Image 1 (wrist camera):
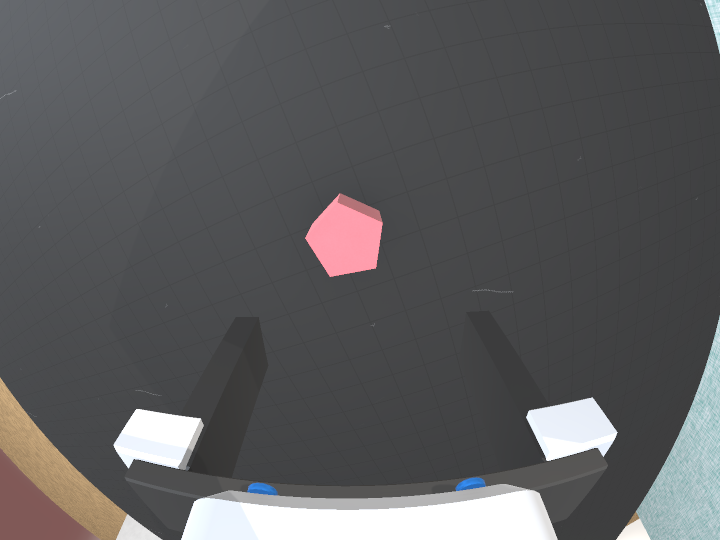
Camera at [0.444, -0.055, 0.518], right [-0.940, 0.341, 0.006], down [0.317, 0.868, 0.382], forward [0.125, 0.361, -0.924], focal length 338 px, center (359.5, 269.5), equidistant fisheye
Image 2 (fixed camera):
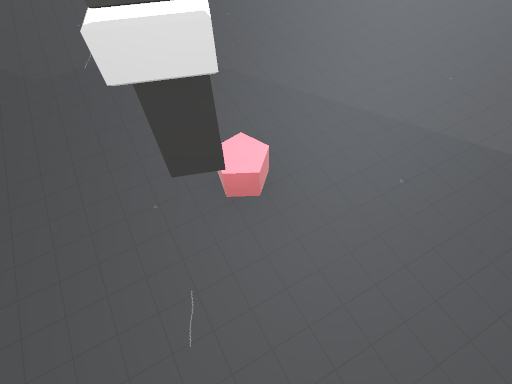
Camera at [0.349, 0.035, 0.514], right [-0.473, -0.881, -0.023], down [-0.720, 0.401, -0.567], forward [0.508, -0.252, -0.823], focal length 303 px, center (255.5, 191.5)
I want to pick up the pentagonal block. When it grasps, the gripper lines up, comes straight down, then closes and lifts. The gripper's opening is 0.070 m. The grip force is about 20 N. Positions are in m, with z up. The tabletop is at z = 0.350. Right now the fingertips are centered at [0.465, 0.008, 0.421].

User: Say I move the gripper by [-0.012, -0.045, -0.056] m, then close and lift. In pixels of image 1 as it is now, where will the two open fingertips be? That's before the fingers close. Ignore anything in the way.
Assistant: [277, 184] and [429, 180]

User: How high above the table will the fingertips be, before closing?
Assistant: 0.015 m

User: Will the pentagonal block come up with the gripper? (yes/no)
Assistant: no
